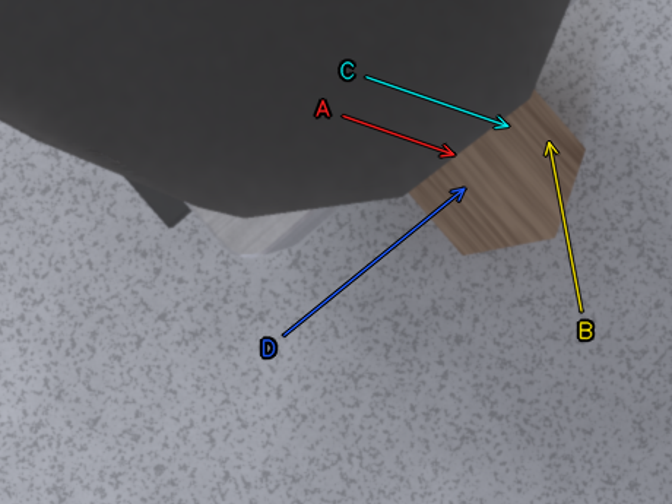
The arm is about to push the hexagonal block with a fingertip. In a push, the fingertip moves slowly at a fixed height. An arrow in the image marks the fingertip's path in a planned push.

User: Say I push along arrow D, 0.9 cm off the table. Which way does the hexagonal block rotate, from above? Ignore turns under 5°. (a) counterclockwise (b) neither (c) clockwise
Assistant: b
